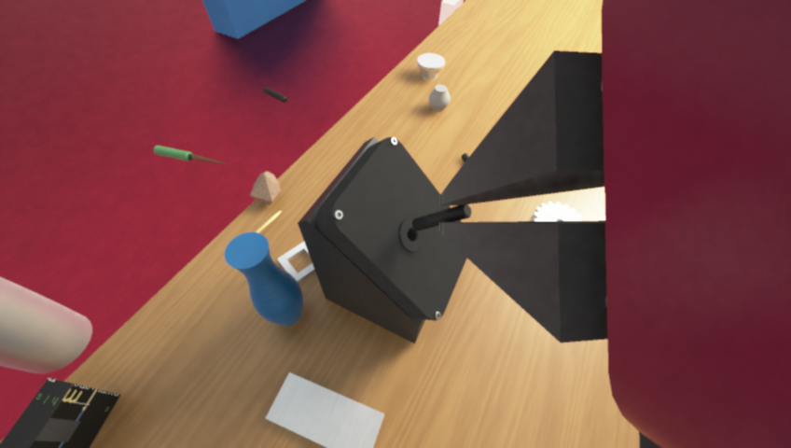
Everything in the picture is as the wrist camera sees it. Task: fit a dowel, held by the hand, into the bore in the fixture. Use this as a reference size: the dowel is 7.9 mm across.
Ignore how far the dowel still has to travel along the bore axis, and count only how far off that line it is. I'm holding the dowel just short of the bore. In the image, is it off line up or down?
up

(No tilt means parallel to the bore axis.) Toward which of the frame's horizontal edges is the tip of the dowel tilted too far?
Toward the bottom edge

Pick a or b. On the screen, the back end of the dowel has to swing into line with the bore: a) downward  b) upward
a

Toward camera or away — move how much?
6.3 mm away from the camera.

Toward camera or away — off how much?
6.3 mm toward the camera.
